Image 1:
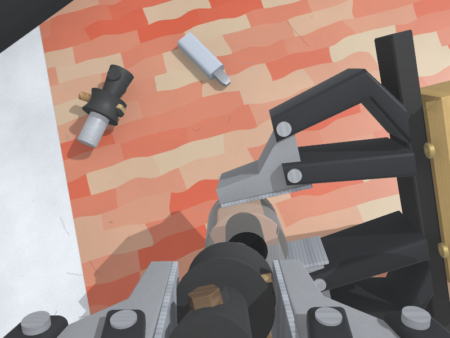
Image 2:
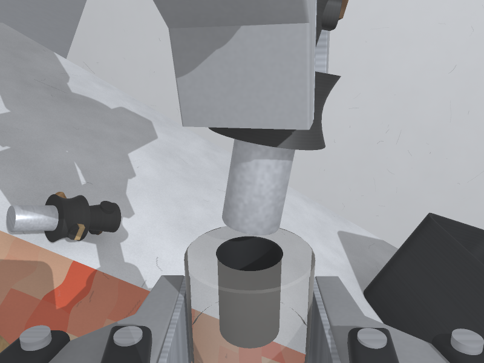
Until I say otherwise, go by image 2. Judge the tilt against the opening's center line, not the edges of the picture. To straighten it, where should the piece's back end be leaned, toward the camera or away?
It should be leaned toward the camera.
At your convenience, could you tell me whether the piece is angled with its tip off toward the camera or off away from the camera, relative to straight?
Toward
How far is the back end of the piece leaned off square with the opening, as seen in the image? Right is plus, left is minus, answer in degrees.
9°
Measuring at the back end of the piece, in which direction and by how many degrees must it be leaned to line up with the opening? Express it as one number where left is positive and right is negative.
+9°
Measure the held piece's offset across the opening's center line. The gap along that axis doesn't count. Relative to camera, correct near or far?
Near
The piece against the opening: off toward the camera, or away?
away
